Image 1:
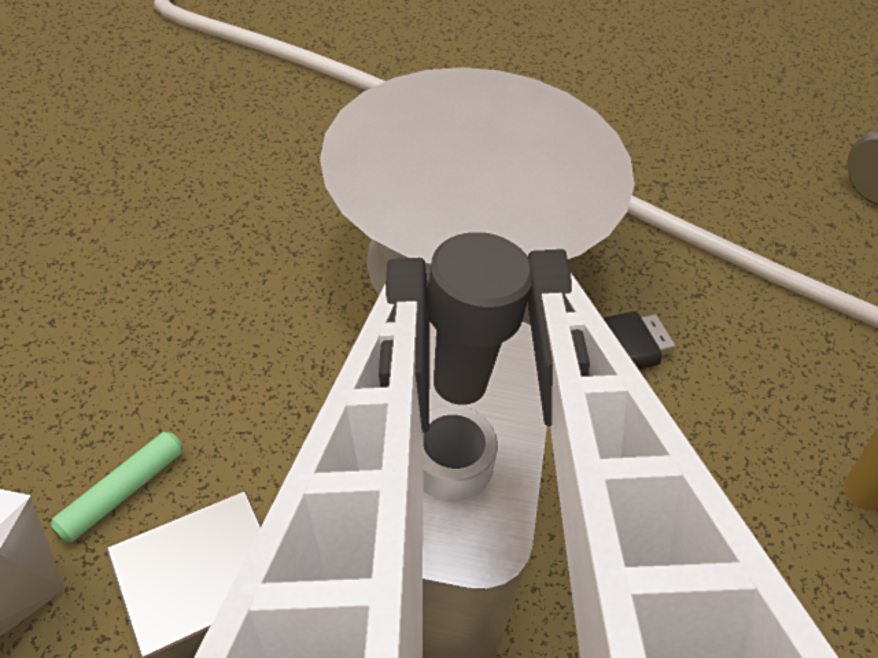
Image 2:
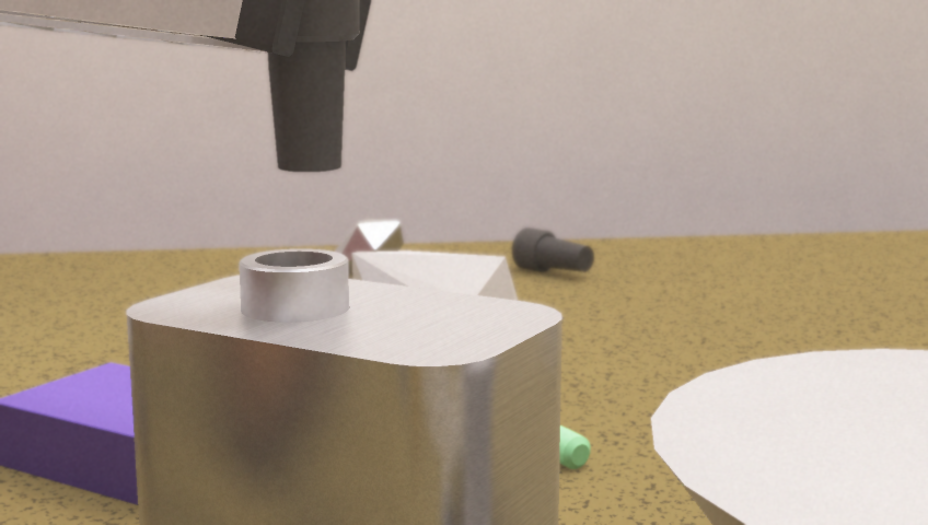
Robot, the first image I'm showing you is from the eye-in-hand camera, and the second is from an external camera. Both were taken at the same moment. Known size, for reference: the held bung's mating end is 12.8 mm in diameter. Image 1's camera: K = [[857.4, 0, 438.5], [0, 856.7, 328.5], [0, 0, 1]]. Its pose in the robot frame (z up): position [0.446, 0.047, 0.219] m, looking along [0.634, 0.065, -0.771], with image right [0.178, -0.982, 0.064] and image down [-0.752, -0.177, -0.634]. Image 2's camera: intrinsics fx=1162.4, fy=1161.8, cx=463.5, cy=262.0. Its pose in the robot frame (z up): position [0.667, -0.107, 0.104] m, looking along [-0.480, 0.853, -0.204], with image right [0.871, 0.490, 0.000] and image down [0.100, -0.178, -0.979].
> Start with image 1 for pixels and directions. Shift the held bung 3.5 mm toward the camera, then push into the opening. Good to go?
Yes. It's already straight, so go ahead.
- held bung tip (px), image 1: (460, 383)
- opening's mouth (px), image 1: (454, 441)
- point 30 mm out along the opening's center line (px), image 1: (466, 354)
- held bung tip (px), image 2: (309, 167)
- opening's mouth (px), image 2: (294, 258)
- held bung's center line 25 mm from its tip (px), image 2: (305, 17)
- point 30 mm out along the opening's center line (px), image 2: (288, 85)
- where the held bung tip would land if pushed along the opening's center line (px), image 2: (312, 260)
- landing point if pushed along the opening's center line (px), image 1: (453, 427)
